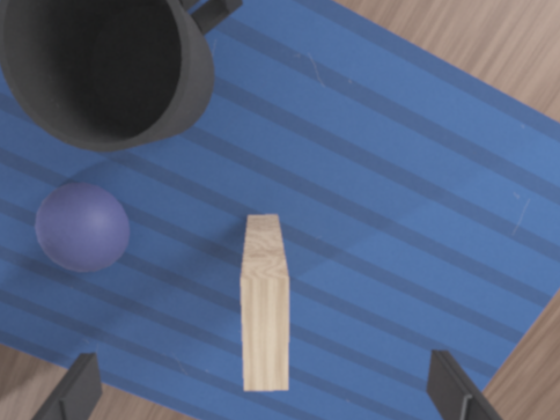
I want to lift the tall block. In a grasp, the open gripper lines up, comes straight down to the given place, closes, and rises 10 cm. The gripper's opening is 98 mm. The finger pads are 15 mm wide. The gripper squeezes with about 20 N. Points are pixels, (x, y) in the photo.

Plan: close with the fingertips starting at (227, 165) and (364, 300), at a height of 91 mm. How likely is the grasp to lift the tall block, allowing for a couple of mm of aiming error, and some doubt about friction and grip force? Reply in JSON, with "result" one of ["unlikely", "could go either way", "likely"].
{"result": "unlikely"}
